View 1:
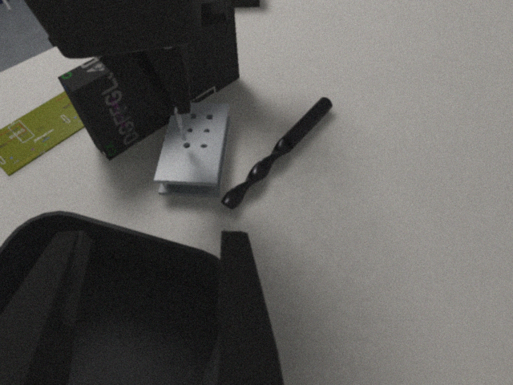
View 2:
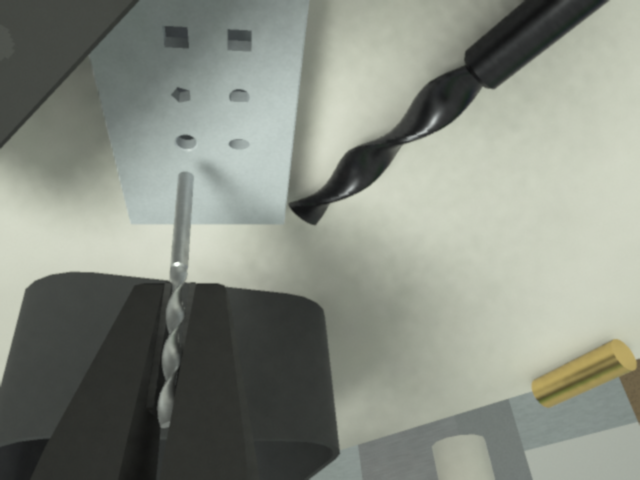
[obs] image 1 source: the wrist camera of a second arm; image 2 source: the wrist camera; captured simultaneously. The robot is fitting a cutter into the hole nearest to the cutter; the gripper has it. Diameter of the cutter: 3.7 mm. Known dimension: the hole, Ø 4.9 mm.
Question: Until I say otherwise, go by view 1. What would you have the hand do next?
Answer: Shift the cutter 2 mm to the far side. Then slide it straight in.
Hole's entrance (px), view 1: (186, 145)
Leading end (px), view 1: (184, 139)
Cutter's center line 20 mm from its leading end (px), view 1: (179, 119)
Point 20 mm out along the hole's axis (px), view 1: (181, 126)
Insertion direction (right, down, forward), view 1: [0.03, 0.54, 0.84]
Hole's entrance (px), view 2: (186, 143)
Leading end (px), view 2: (186, 175)
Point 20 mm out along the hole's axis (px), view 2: (181, 206)
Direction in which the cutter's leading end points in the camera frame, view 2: [-0.09, -0.80, 0.59]
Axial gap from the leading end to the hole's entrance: 9 mm
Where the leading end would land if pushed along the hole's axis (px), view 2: (187, 148)
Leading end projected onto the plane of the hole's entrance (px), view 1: (186, 147)
